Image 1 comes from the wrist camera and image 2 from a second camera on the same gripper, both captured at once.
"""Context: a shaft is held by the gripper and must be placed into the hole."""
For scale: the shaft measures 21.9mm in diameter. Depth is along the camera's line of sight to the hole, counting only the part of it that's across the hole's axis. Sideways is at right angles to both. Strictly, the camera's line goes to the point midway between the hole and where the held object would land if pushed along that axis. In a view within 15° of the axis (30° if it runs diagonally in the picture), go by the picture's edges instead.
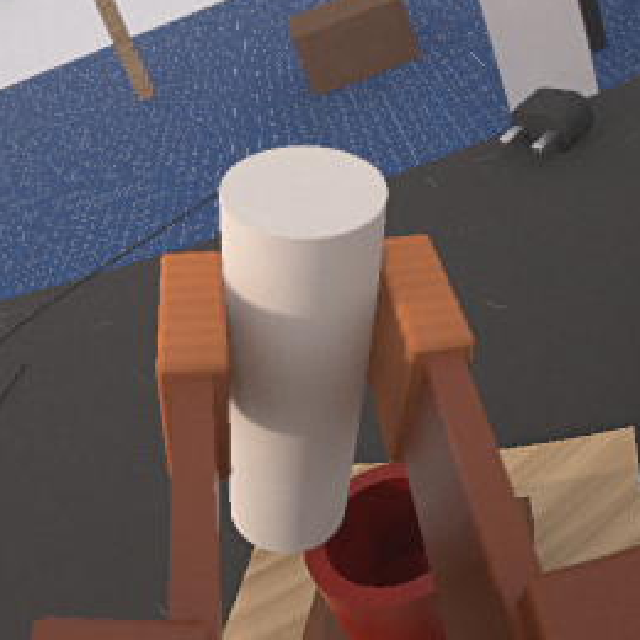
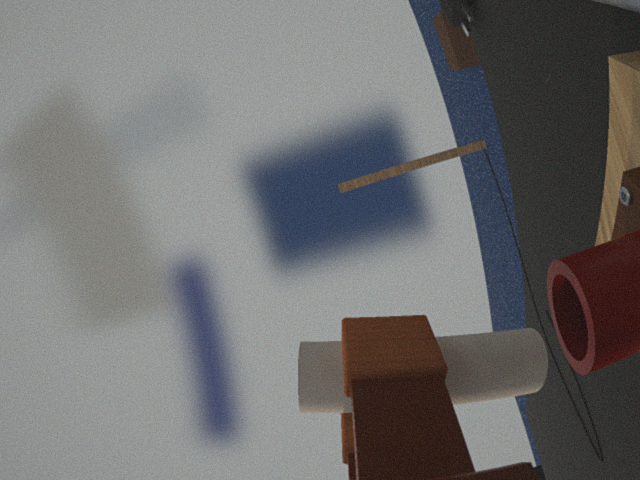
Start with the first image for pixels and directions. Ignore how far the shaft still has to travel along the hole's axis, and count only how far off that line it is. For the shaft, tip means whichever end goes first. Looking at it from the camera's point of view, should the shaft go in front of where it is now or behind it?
front
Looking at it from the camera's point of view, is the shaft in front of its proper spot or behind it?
behind
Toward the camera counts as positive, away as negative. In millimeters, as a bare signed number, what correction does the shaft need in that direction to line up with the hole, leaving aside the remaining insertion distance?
8
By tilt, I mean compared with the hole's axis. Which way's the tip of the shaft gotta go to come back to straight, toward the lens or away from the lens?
Toward
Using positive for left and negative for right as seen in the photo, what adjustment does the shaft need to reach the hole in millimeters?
-16 mm
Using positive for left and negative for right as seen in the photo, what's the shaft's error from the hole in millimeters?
+16 mm
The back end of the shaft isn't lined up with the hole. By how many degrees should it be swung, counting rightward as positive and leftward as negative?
-17°
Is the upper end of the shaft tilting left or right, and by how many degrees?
Right, 17 degrees
